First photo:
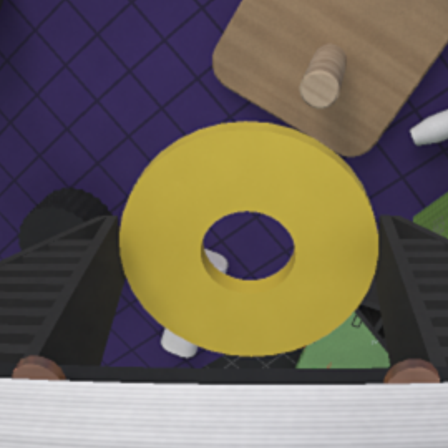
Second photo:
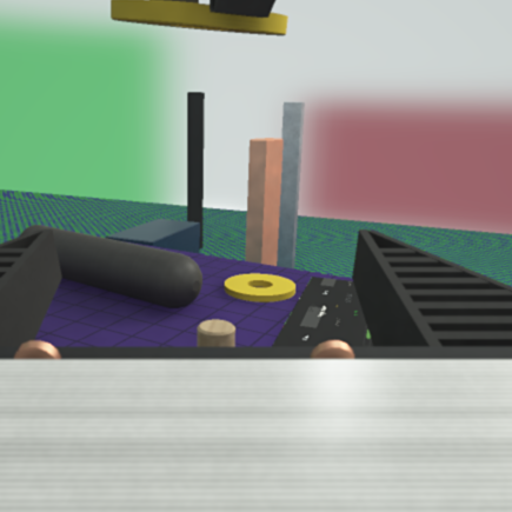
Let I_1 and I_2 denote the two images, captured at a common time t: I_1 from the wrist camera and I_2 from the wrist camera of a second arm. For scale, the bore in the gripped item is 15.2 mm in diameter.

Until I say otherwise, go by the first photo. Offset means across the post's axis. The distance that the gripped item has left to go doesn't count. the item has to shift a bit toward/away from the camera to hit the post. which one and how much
toward, 5.3 mm

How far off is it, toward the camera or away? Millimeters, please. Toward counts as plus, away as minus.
-5.3 mm

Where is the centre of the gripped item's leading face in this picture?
(249, 241)

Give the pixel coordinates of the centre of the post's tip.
(319, 90)

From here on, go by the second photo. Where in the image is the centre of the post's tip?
(216, 325)

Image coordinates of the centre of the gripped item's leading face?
(199, 28)

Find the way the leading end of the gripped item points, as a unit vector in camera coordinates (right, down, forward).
[-0.08, 0.91, 0.40]

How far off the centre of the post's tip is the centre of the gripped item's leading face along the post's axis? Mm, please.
75.8 mm

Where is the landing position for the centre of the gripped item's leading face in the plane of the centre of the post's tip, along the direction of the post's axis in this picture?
(197, 322)

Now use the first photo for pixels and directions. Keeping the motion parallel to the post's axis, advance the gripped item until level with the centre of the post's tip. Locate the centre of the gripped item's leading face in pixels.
(304, 104)

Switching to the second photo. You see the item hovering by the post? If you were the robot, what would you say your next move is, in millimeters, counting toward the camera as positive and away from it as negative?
+2.2 mm

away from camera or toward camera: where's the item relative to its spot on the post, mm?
away from camera, 2.2 mm

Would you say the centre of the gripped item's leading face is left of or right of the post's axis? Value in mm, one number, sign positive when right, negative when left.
-5.3

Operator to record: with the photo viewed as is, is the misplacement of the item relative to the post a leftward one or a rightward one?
Leftward
